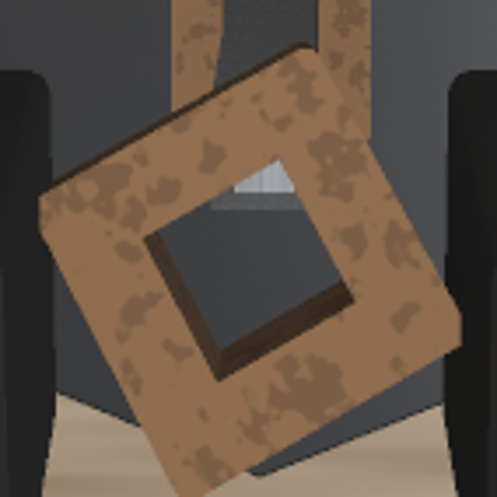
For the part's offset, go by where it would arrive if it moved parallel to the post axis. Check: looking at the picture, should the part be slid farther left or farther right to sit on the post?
Farther right
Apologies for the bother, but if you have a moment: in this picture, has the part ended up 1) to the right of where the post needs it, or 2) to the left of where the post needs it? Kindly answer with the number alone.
2
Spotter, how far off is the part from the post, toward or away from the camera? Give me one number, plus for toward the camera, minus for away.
+1.7 mm
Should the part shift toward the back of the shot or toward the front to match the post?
Toward the back
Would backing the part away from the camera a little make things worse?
No
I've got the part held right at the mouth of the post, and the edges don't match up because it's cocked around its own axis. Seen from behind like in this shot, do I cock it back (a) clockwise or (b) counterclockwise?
a
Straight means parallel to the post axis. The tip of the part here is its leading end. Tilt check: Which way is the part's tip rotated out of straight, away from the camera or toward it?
The tip is rotated 10.6° away from the camera.
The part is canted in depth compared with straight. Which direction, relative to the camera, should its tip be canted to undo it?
Toward the camera
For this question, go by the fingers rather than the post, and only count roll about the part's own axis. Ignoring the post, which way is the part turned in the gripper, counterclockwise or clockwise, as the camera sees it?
It's turned counterclockwise in the gripper.
